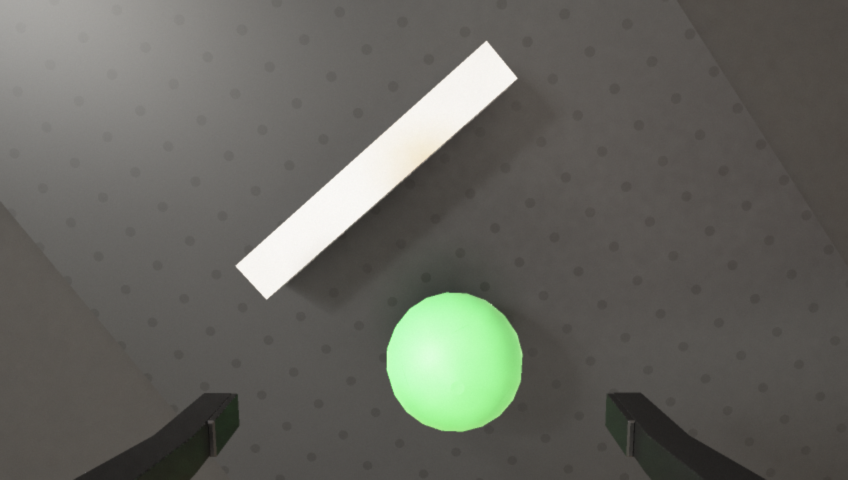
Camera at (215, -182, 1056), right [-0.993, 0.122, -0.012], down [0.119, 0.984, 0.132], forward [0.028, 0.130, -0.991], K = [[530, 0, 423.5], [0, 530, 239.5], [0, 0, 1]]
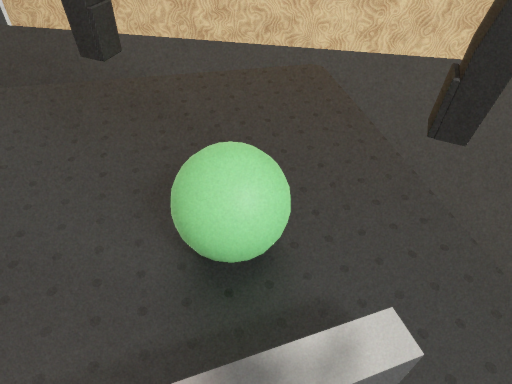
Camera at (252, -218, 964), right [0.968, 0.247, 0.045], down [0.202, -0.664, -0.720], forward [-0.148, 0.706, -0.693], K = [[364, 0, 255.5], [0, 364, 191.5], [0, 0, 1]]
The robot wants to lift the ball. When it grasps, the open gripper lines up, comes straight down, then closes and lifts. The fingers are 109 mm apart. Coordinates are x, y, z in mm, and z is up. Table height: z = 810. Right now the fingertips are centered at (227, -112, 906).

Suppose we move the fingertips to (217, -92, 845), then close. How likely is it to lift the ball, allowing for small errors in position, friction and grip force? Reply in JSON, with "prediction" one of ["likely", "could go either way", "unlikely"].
{"prediction": "likely"}
